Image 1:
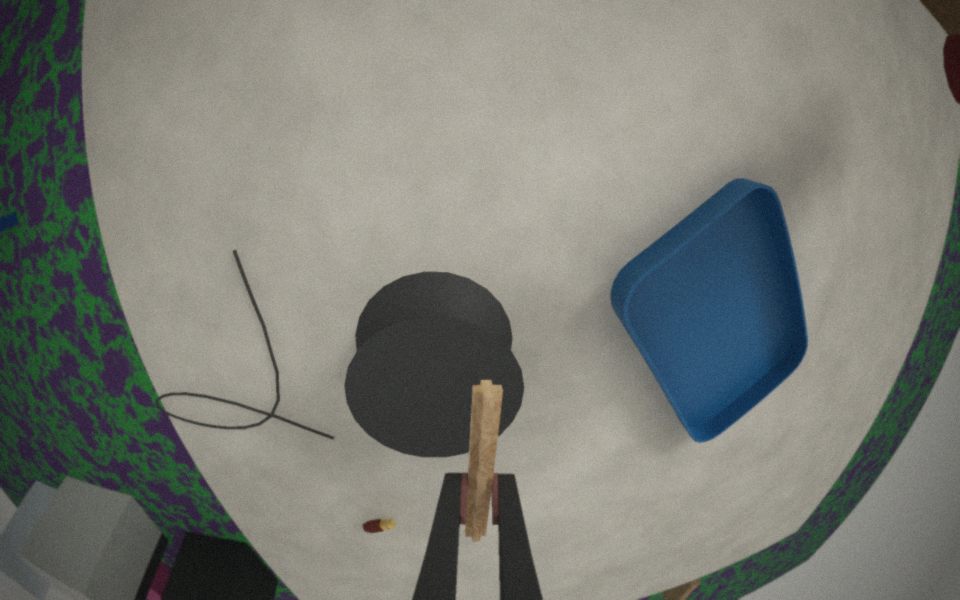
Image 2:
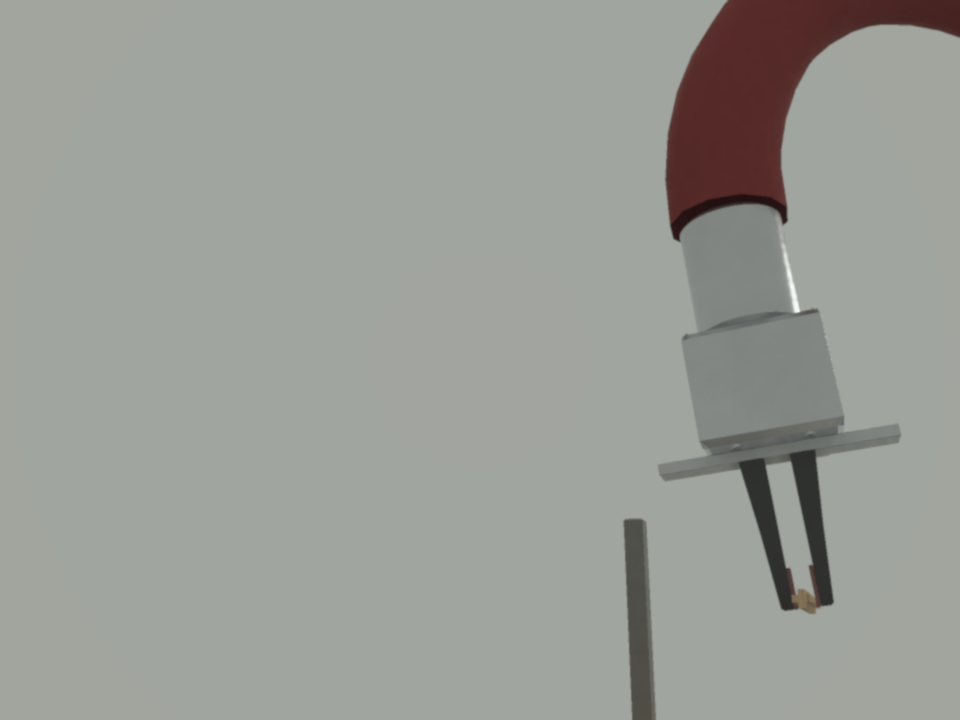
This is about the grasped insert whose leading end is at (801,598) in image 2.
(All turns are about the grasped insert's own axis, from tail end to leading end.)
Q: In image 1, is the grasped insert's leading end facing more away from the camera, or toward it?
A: Away
